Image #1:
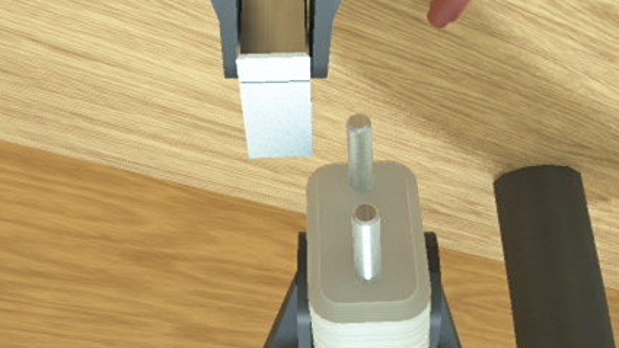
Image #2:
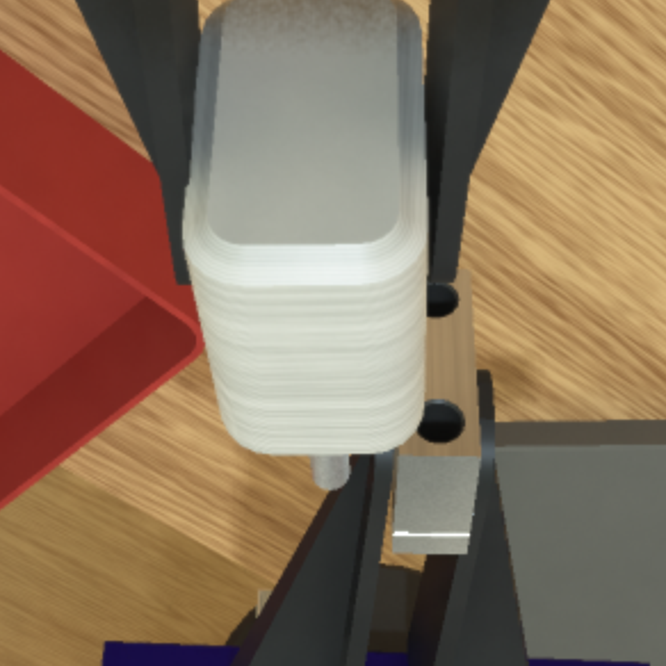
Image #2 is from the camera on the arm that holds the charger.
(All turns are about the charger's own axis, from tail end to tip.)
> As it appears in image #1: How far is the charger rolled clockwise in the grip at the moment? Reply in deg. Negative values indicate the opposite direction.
-2
